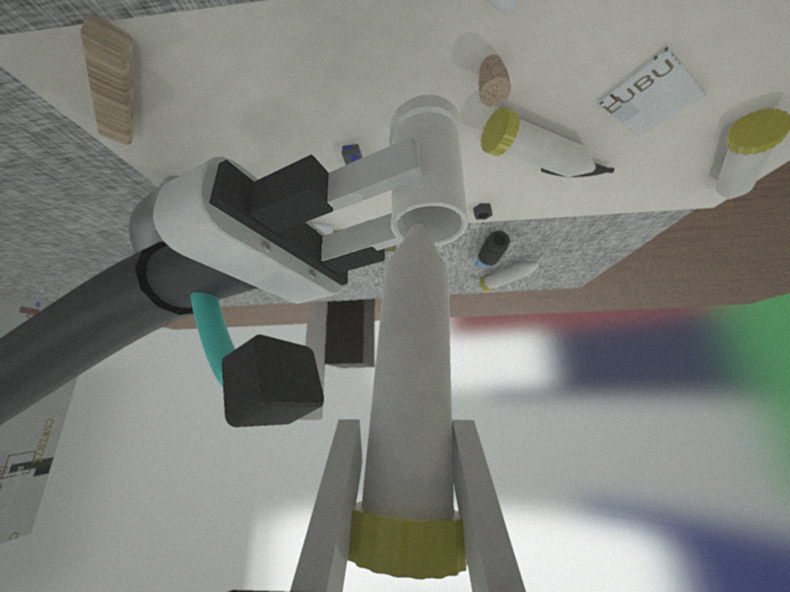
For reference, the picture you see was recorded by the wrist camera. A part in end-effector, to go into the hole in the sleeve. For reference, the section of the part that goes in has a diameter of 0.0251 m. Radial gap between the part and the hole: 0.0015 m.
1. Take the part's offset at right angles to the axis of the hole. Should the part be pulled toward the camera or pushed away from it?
pushed

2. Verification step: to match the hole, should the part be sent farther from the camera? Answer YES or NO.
YES

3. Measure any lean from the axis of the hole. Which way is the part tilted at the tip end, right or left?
Right

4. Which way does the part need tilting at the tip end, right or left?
Left

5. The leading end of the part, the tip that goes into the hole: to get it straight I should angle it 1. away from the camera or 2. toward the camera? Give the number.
2

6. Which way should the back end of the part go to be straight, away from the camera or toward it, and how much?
Away from the camera, 7 degrees.

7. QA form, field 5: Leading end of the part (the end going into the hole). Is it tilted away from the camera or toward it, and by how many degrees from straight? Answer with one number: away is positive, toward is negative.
7°

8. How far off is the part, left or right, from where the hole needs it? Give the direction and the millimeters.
4.8 mm left
